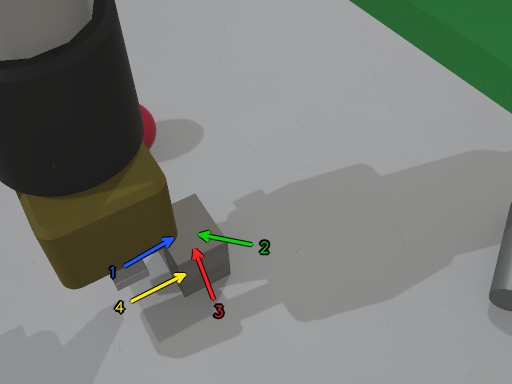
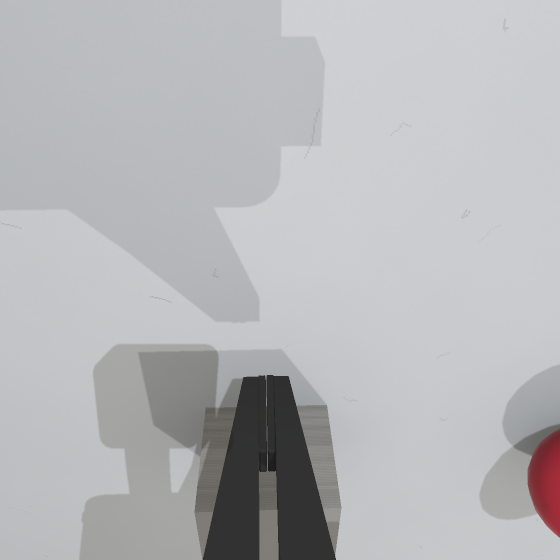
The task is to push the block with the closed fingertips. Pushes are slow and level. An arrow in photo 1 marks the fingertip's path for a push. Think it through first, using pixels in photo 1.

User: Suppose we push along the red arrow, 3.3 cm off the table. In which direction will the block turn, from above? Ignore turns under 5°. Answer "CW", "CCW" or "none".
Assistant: Center of mass: [190, 245]
Path: [213, 298] to [194, 249]
The line of the push goes through the center of mass.
That leaves almost no lever to turn it.
Answer: none
